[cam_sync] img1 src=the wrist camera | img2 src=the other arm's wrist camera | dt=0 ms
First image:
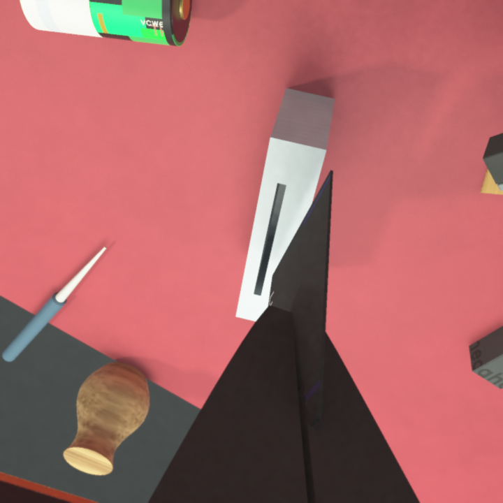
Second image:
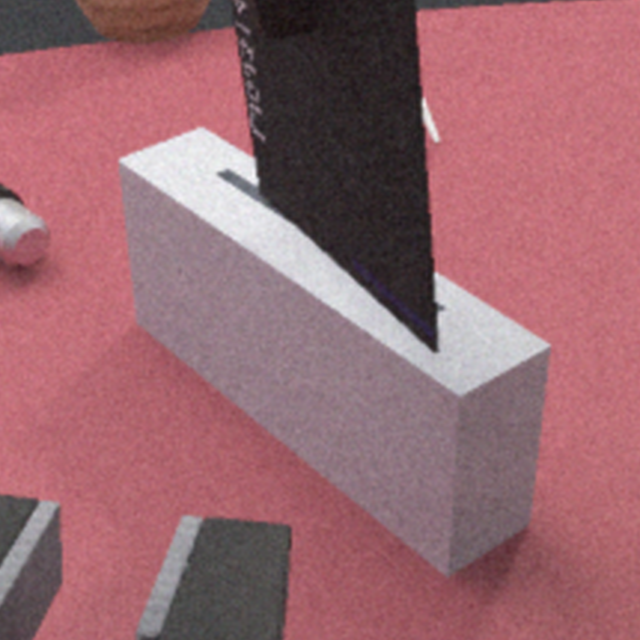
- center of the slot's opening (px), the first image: (268, 244)
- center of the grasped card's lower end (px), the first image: (299, 227)
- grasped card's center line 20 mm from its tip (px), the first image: (295, 269)
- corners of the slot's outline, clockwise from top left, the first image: (277, 182), (286, 185), (260, 296), (253, 294)
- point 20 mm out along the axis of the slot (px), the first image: (259, 280)
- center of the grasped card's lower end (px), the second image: (341, 266)
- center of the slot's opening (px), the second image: (321, 235)
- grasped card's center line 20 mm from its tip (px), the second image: (327, 150)
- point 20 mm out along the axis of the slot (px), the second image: (320, 128)
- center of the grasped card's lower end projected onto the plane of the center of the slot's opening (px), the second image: (341, 300)
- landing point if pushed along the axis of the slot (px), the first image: (301, 216)

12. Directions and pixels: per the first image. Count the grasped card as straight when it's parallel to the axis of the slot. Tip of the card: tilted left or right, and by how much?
Left by 4°

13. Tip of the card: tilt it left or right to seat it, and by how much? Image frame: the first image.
Right by 4°

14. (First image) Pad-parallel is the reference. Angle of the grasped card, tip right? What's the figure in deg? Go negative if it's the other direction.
-3

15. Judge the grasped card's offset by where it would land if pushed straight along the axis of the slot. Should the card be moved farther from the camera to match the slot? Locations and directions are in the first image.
Yes

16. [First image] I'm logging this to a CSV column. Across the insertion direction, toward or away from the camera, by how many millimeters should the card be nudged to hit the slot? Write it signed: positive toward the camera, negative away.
-16.3

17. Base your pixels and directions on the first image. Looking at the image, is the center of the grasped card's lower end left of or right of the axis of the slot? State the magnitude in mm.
9.7 mm right

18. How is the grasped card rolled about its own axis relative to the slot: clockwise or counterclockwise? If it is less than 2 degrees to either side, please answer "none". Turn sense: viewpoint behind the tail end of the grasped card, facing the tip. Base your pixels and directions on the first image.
clockwise

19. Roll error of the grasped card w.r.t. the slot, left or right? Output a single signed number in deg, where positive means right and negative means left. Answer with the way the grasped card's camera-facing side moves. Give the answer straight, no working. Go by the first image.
11

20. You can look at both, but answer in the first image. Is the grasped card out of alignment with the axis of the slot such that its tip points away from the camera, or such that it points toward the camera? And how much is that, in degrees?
4 degrees toward
